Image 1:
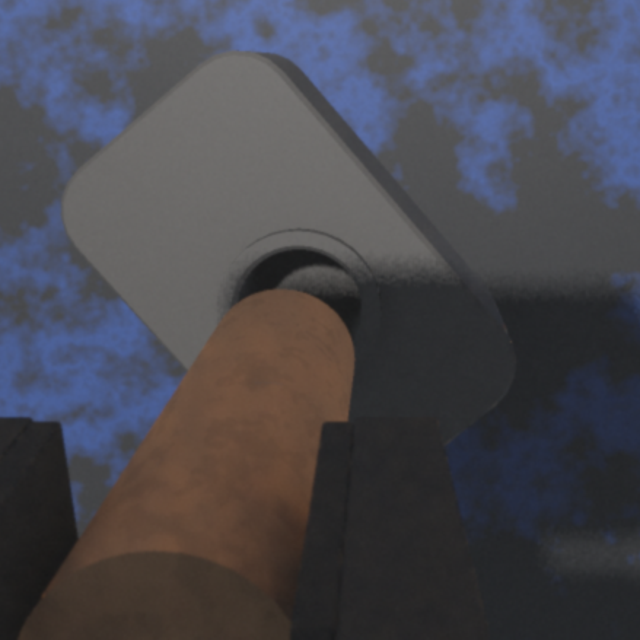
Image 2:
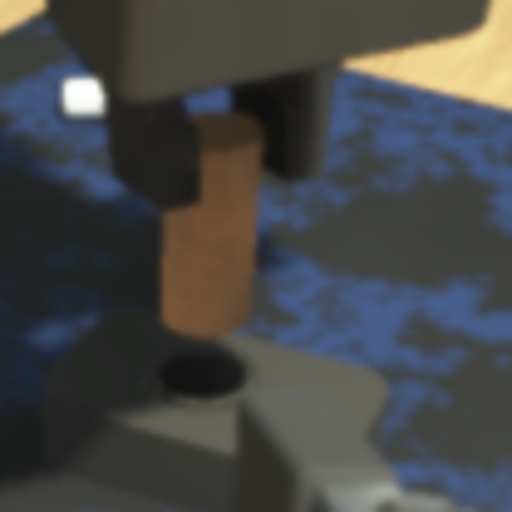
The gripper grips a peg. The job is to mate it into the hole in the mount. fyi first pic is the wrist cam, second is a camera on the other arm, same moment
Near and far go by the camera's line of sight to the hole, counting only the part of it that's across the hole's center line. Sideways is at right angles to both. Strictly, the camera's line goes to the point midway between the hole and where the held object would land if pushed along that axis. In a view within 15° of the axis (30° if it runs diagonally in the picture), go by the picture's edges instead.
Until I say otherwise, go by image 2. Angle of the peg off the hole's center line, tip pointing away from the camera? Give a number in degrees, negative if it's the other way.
-1
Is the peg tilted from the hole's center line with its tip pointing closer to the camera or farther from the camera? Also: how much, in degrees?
Closer, 1°
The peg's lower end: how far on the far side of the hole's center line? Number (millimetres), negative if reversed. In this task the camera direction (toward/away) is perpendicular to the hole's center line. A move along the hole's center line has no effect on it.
0
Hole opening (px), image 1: (298, 311)
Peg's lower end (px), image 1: (282, 359)
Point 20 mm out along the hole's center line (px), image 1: (274, 376)
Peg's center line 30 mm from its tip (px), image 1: (217, 535)
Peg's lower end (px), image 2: (205, 314)
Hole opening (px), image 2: (202, 373)
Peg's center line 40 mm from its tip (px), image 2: (215, 143)
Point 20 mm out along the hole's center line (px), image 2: (206, 296)
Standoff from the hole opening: 16 mm
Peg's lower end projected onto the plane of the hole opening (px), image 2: (201, 373)
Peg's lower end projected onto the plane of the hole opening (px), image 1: (299, 311)
